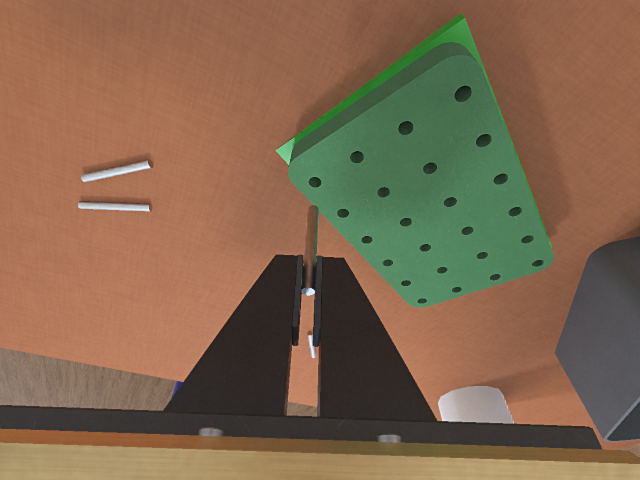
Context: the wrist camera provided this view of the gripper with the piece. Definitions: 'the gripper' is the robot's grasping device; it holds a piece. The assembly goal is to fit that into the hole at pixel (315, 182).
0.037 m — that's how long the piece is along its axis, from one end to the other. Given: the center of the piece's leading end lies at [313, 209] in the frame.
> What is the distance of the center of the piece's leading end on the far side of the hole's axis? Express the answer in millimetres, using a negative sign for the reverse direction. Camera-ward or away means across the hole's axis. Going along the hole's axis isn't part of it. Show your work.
Tip at [313, 209], hole at [315, 182]
Gap along the axis ≈ 30.1 mm
Pushed straight in, it lands at [317, 165]
Its miss has a component of 17.1 px towards the camera
Scale that way ≈ 1.84 px/mm
Offset = 17.1 / 1.84 = 9.3 mm
Final answer: -9.3
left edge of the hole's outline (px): [308, 181]
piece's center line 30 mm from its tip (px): [309, 272]
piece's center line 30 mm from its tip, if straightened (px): [307, 270]
